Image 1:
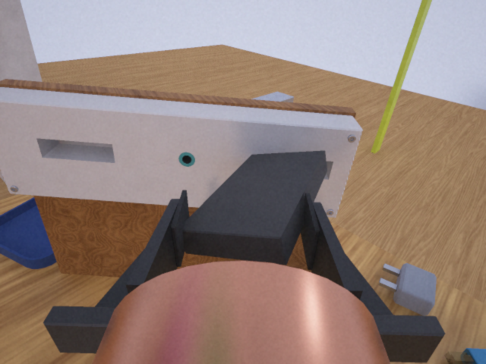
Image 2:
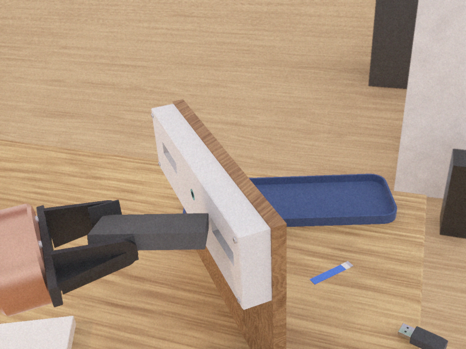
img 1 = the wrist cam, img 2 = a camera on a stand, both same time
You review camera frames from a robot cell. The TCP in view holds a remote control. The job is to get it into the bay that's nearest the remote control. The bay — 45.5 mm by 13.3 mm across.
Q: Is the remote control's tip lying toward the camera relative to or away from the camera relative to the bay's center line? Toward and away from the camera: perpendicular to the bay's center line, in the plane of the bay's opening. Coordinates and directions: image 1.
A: Toward

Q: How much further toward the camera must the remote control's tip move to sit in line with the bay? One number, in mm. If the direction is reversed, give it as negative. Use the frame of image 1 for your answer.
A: -10.4

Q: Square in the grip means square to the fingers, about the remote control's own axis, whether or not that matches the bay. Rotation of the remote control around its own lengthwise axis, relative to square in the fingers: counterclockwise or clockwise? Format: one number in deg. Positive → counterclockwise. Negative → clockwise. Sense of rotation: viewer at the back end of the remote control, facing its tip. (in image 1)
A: 14

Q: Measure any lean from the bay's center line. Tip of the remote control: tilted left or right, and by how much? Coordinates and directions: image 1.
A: Right by 21°

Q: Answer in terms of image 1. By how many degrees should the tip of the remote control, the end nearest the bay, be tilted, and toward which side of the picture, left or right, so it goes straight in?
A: 21° to the left

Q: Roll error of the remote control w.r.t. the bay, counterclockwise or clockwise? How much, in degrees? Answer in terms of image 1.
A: 18 degrees counterclockwise

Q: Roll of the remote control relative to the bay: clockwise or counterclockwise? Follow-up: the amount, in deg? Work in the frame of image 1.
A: 18 degrees counterclockwise

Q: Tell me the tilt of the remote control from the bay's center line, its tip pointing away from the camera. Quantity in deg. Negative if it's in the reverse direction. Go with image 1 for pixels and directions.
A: 10
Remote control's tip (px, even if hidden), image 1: (288, 161)
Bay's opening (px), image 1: (295, 167)
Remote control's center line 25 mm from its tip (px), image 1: (274, 180)
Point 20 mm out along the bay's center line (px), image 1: (299, 185)
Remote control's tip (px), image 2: (206, 230)
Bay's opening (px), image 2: (222, 241)
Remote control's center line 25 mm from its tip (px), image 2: (172, 230)
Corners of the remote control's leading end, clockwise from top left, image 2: (208, 213), (208, 227), (205, 248), (204, 233)
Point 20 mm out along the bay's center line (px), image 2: (196, 249)
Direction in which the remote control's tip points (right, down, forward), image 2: [1.00, -0.02, -0.02]
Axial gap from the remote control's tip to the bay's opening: 8.7 mm
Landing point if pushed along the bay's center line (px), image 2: (218, 227)
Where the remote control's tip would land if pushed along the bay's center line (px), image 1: (286, 155)

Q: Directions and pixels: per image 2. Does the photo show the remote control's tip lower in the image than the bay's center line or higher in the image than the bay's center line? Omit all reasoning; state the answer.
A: Higher

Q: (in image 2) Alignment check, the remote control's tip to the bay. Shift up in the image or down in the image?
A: Down
